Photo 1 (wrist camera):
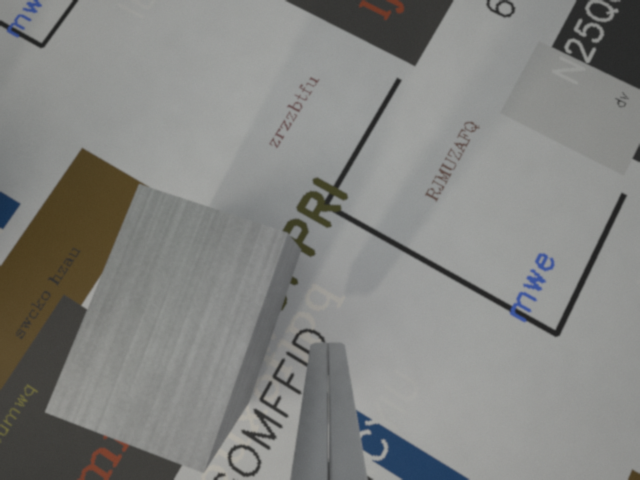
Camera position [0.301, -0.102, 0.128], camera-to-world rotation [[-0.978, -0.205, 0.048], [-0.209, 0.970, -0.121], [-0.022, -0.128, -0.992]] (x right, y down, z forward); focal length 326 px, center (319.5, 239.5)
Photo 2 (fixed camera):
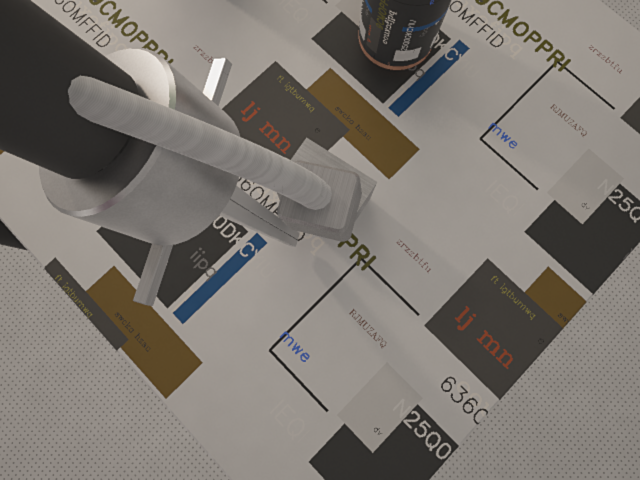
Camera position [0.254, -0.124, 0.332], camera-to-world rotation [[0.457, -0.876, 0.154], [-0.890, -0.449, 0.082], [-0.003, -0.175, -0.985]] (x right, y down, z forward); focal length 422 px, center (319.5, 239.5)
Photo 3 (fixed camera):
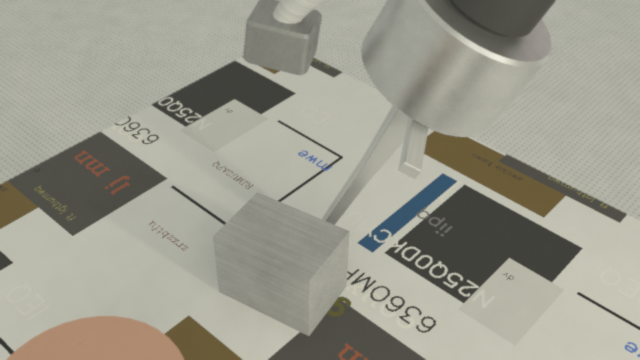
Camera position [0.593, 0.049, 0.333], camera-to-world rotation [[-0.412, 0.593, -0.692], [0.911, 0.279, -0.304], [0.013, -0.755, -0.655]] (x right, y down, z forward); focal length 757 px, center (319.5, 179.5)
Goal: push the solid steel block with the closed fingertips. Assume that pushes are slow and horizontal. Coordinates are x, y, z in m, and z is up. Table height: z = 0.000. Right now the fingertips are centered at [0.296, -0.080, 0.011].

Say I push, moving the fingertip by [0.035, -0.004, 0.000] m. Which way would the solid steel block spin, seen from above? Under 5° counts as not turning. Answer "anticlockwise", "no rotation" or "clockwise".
no rotation

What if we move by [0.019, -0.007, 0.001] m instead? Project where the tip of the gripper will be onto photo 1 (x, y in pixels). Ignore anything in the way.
[277, 316]
